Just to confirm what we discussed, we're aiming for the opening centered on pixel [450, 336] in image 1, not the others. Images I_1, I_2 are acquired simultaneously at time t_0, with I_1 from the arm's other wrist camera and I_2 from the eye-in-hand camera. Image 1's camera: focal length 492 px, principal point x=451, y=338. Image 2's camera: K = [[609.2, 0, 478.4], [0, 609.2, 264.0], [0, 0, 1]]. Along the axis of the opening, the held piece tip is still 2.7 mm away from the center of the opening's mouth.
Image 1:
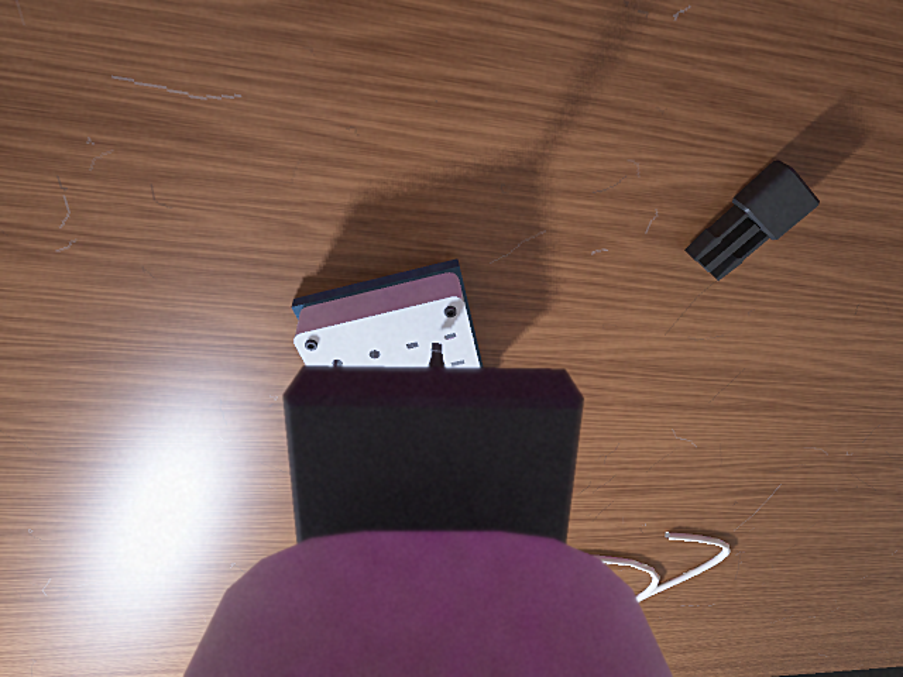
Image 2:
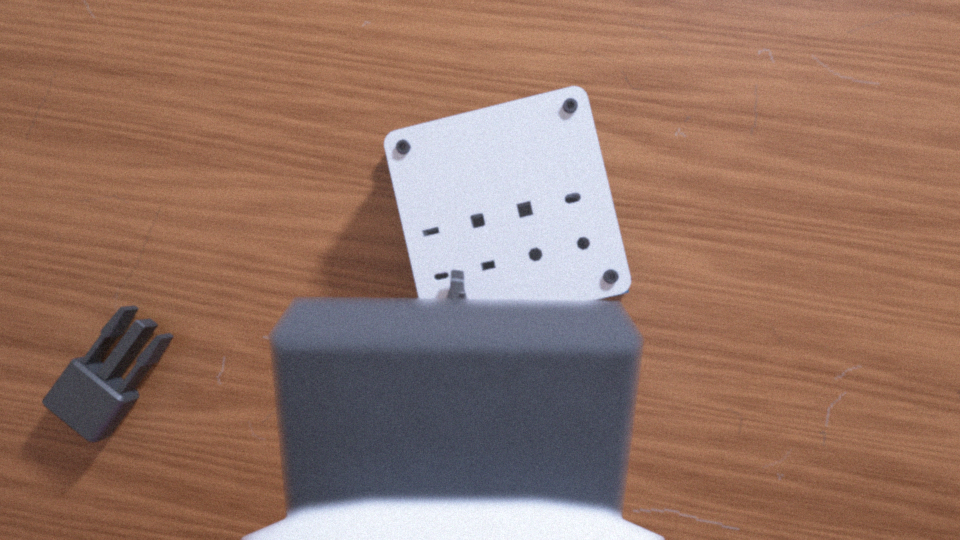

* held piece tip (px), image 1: x=437, y=344
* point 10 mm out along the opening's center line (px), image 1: x=453, y=354
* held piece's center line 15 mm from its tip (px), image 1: x=436, y=359
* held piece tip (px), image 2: x=457, y=272
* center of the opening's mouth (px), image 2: x=441, y=276
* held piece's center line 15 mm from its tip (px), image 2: x=457, y=291
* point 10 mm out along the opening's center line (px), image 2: x=436, y=276
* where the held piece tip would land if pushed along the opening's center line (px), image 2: x=458, y=272
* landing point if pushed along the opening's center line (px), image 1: x=436, y=339
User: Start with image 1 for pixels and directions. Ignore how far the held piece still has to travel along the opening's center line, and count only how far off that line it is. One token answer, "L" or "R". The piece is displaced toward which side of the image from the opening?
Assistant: L
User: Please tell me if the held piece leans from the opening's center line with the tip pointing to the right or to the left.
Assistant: right
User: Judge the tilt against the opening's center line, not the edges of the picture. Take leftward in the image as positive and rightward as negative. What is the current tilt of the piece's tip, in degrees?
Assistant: -2°
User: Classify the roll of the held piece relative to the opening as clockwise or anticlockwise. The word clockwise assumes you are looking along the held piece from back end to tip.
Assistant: clockwise
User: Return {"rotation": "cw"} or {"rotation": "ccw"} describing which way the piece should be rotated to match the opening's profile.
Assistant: {"rotation": "ccw"}
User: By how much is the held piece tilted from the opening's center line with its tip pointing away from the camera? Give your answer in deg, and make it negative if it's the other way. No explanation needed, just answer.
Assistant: 20
